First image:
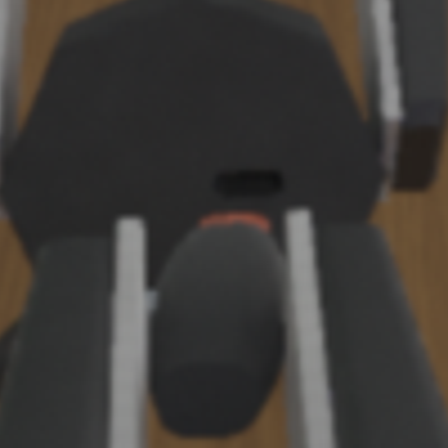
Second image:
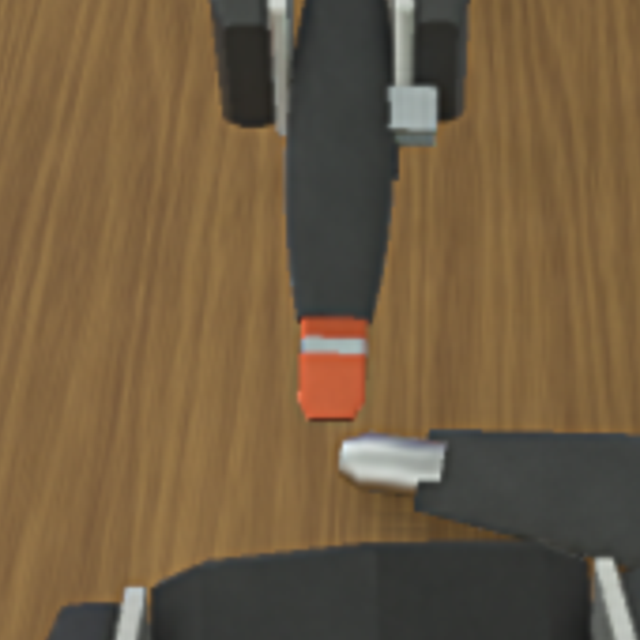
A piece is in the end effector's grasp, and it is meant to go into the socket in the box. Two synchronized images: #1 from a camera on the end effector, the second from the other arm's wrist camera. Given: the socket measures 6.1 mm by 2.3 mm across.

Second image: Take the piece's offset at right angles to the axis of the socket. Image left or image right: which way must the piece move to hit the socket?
Image left
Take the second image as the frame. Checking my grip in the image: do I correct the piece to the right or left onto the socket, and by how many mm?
Left, 2 mm
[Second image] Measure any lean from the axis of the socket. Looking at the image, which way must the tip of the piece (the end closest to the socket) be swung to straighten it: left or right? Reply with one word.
right
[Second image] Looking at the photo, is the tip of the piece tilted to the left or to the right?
To the left.
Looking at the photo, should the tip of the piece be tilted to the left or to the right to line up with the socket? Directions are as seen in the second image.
To the right.
